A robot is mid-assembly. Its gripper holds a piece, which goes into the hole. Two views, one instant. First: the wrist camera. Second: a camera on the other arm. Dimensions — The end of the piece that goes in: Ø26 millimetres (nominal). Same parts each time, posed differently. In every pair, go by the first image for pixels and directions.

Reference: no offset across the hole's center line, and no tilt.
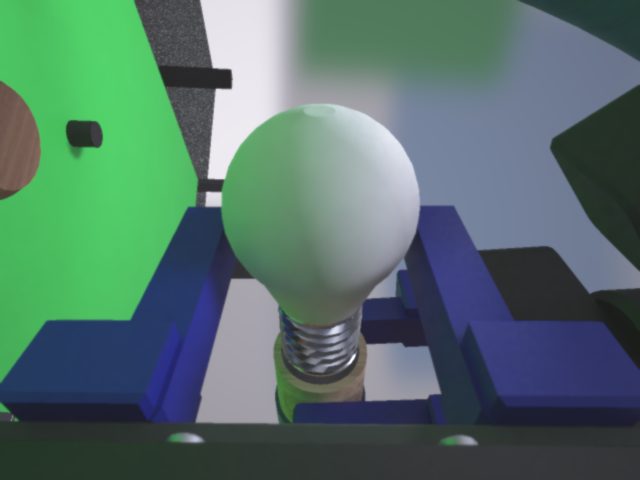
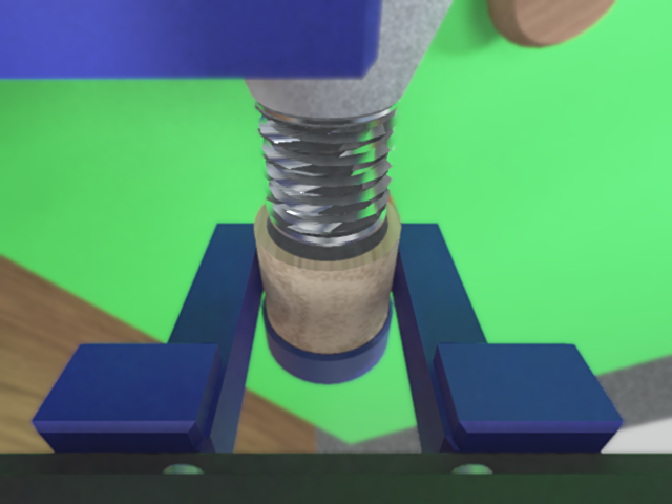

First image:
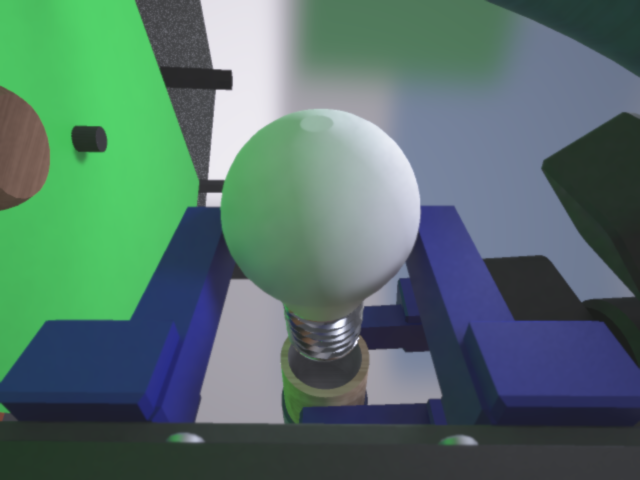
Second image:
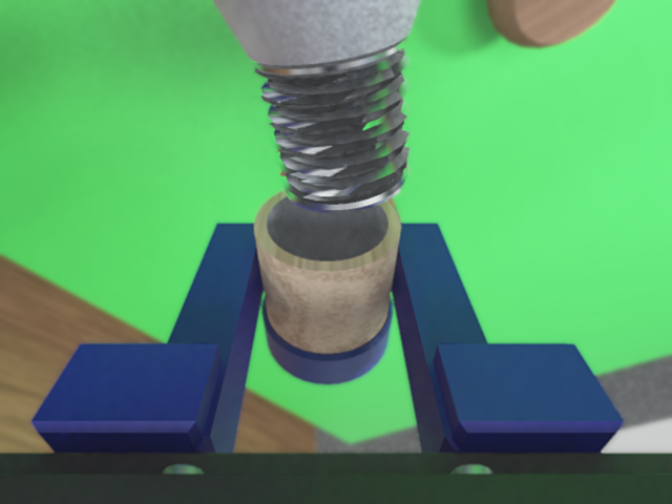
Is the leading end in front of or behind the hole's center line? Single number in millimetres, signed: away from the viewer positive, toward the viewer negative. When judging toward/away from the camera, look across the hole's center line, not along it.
+3.7

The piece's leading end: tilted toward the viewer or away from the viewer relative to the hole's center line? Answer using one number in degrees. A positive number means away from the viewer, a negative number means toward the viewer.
+8
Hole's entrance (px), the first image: (324, 354)
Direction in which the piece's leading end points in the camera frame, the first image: [0.04, 0.70, 0.71]

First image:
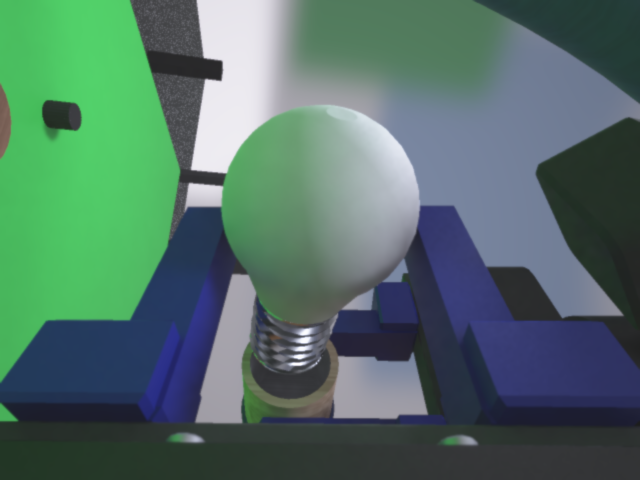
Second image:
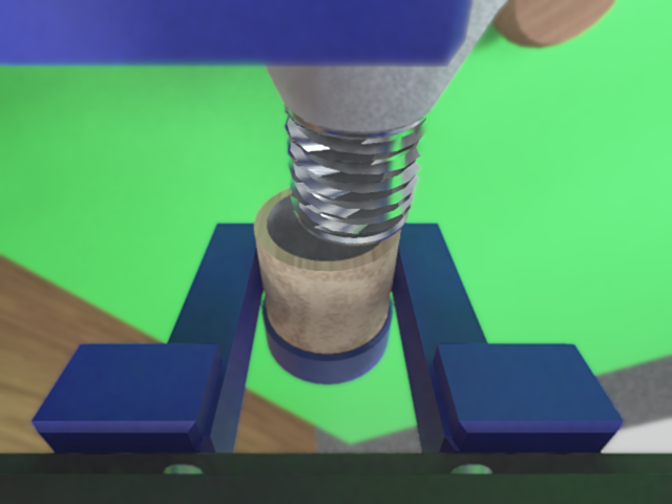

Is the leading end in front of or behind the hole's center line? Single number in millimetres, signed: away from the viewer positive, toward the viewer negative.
+5.2

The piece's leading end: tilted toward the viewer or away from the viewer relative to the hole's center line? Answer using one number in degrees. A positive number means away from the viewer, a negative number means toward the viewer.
0
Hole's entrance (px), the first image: (290, 360)
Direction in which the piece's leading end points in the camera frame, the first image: [-0.18, 0.78, 0.60]

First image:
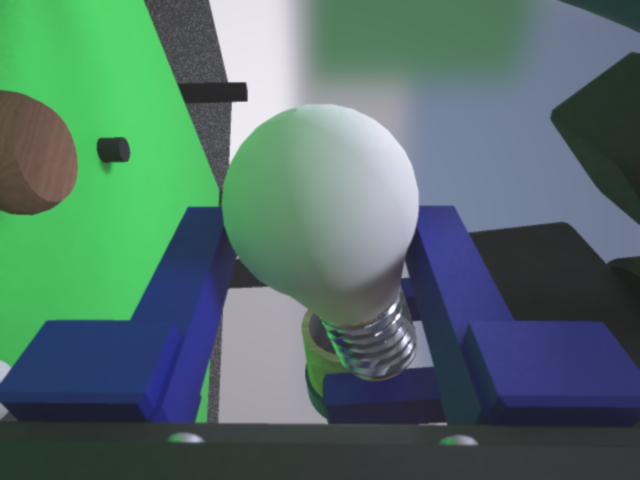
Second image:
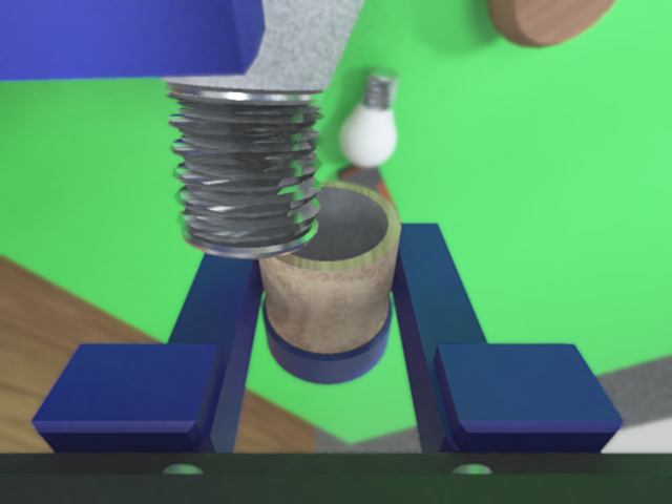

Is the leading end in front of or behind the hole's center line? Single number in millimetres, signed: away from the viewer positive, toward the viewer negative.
-13.8

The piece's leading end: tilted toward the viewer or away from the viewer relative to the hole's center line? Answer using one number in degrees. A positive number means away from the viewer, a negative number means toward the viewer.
-3
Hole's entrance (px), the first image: (344, 324)
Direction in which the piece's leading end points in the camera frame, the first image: [0.35, 0.79, 0.50]

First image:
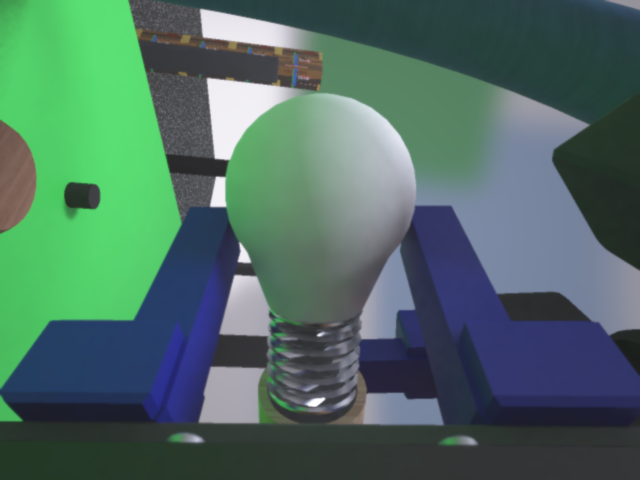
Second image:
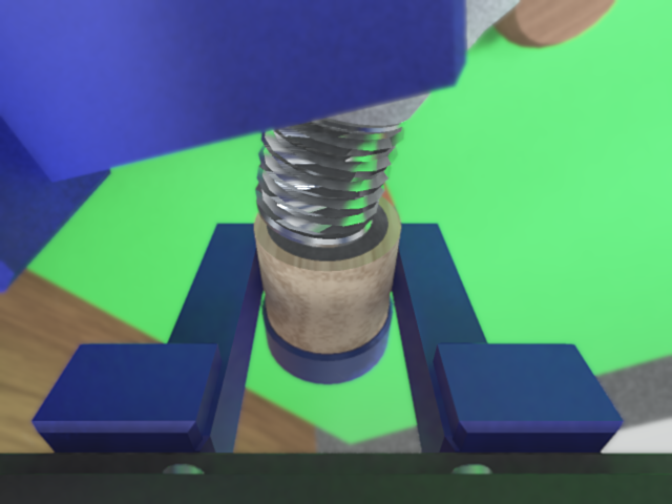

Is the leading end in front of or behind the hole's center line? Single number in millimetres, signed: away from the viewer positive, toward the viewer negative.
-2.9

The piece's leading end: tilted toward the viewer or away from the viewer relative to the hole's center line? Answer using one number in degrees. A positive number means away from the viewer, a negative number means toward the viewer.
-12
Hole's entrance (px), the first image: (312, 385)
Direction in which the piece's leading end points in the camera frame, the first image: [-0.04, 0.98, 0.21]

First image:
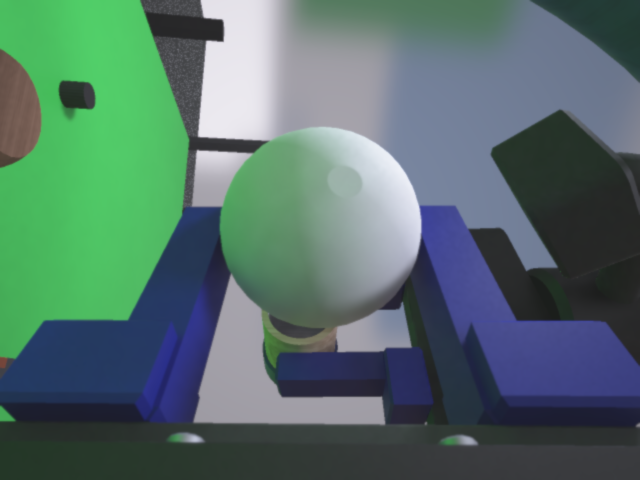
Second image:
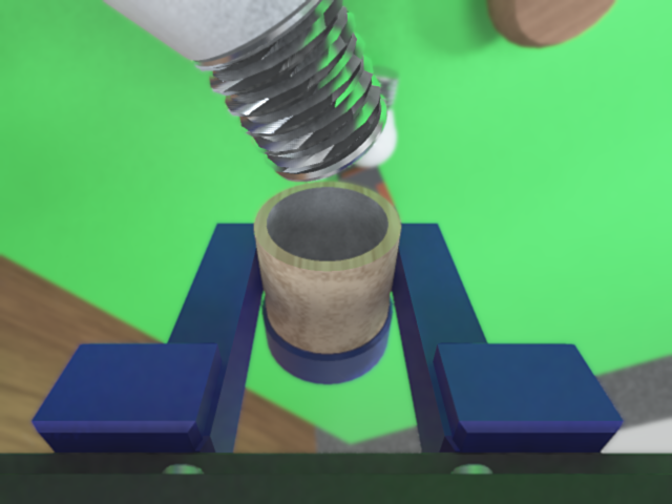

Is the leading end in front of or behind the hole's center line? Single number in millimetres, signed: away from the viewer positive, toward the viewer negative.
+0.3

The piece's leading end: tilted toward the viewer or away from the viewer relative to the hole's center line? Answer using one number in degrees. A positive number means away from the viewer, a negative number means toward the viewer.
+26
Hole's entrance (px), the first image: (300, 309)
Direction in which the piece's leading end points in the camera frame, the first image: [-0.18, 0.35, 0.92]
